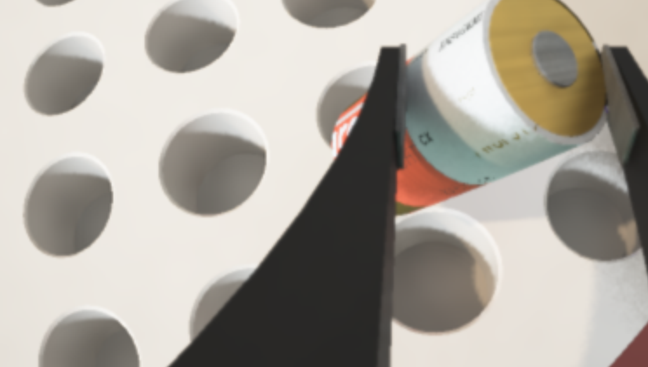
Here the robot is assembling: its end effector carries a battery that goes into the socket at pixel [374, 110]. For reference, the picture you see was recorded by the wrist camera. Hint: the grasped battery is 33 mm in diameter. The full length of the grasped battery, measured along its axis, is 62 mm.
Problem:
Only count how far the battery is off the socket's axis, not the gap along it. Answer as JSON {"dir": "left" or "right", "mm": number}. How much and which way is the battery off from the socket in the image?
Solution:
{"dir": "right", "mm": 2.1}
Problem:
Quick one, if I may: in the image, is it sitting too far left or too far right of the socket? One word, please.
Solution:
right
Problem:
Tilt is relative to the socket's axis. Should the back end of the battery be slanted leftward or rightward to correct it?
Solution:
It should be slanted leftward.
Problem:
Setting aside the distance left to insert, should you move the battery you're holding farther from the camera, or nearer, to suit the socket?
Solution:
Farther
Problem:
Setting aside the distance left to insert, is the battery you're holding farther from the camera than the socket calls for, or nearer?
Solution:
Nearer
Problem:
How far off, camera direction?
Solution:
24.2 mm too close to the camera.
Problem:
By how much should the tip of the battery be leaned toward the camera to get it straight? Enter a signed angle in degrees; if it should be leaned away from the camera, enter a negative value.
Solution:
10.7°
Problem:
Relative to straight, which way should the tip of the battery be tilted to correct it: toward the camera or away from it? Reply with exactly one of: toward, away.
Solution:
toward
